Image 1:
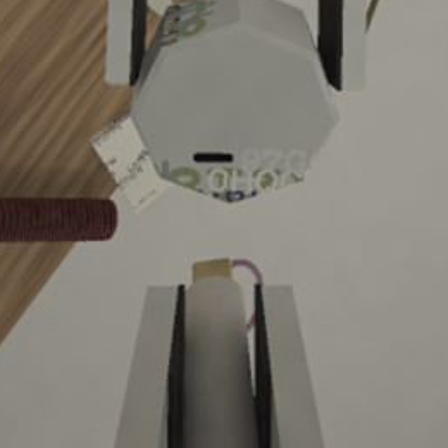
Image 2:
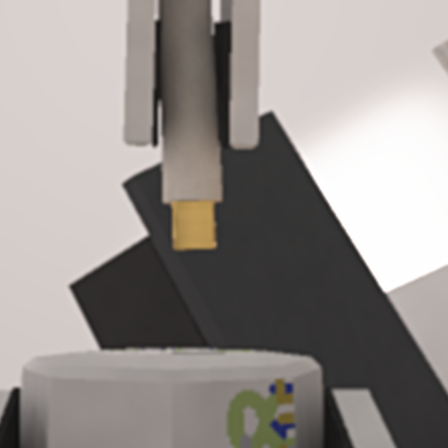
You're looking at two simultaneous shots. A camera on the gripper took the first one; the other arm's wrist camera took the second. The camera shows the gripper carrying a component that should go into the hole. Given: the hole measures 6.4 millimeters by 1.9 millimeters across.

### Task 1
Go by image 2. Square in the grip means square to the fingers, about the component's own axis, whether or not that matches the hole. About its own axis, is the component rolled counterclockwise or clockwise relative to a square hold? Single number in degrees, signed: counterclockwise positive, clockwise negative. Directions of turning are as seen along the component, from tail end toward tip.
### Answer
6.9
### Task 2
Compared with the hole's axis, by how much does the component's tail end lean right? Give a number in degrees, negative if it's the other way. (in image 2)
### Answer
-1.9
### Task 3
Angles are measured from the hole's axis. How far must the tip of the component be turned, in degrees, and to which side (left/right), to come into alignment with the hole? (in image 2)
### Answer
1.9 degrees, left
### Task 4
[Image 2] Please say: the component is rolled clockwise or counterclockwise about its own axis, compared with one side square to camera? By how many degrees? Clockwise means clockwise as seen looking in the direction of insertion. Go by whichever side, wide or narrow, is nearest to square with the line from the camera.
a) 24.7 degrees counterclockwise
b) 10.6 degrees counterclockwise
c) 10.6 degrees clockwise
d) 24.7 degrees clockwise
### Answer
b
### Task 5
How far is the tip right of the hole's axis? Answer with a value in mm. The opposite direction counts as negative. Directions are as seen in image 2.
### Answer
0
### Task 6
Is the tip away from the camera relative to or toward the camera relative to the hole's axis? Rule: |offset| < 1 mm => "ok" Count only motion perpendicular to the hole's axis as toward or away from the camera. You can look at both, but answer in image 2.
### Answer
Away
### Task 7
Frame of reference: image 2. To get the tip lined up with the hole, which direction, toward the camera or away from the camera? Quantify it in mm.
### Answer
Toward, 9 mm
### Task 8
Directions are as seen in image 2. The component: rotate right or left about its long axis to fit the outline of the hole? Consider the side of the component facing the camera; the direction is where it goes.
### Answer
Left
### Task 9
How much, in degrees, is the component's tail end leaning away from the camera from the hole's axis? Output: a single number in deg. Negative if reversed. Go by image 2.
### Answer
-1.4
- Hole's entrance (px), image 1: (213, 157)
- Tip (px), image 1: (211, 262)
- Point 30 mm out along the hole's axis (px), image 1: (214, 325)
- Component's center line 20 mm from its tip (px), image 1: (218, 396)
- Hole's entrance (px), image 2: (198, 353)
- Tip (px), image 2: (194, 248)
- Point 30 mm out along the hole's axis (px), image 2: (195, 102)
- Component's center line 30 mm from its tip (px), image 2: (185, 33)
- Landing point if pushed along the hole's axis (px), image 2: (195, 348)
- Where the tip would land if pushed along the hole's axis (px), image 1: (211, 203)
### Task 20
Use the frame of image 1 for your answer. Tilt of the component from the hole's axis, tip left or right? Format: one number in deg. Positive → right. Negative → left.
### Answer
-2.0
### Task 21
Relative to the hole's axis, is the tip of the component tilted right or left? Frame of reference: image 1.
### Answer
Left
